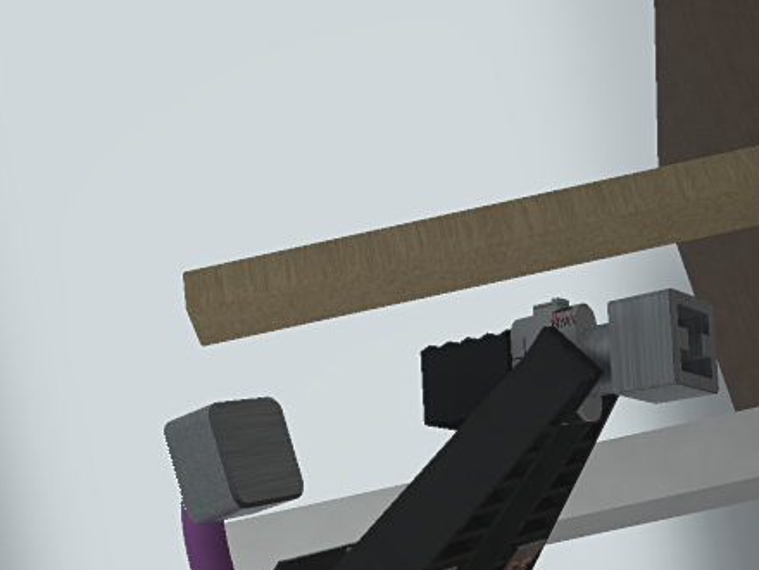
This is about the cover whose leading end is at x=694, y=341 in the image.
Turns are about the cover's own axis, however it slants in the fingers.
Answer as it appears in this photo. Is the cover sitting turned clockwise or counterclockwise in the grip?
Clockwise
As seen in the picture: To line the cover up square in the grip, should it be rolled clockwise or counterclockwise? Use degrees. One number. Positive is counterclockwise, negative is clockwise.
+11
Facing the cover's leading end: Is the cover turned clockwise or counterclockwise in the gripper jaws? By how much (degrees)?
Clockwise, 11°
